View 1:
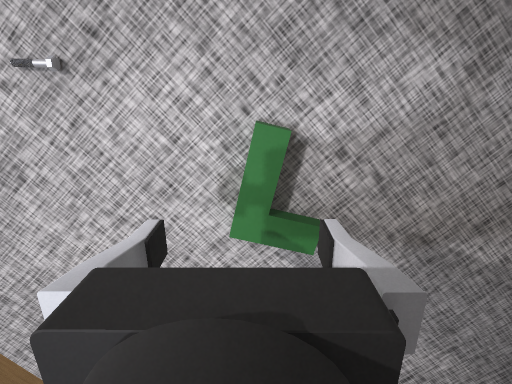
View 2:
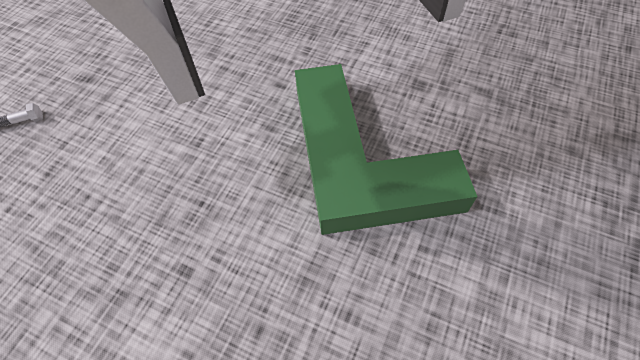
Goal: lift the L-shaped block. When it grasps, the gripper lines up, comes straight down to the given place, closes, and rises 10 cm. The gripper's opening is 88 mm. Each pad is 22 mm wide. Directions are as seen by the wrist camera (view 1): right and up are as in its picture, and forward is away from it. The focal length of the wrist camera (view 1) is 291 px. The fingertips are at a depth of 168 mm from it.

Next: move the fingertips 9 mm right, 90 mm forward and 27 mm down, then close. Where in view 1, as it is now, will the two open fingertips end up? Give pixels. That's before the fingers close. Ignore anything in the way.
(207, 251) and (306, 251)

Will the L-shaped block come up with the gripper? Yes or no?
No

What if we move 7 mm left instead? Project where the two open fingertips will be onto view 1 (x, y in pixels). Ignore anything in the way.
(153, 236) and (306, 236)

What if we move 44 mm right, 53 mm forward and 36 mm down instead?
(245, 273) and (362, 274)

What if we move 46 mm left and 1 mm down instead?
(87, 237) and (239, 237)

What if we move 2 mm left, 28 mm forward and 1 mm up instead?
(176, 228) and (307, 228)

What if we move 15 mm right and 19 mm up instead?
(192, 203) and (344, 202)
